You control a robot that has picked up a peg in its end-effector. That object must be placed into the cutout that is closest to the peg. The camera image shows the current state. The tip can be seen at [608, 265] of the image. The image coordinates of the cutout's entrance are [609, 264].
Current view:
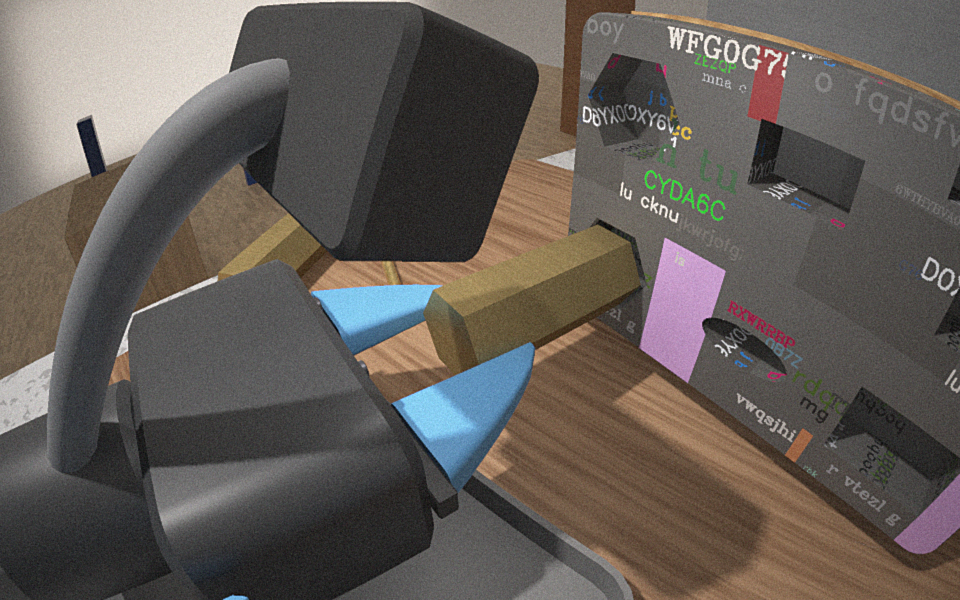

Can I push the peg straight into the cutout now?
Yes. It's lined up and straight, so guide it straight in.
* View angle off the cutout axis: 47°
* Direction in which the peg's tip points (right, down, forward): [0.81, -0.35, 0.46]
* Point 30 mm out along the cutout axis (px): [558, 288]
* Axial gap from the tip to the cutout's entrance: 1 mm
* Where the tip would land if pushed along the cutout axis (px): [610, 264]
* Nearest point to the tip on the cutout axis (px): [607, 265]
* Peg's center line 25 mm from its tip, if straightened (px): [565, 285]
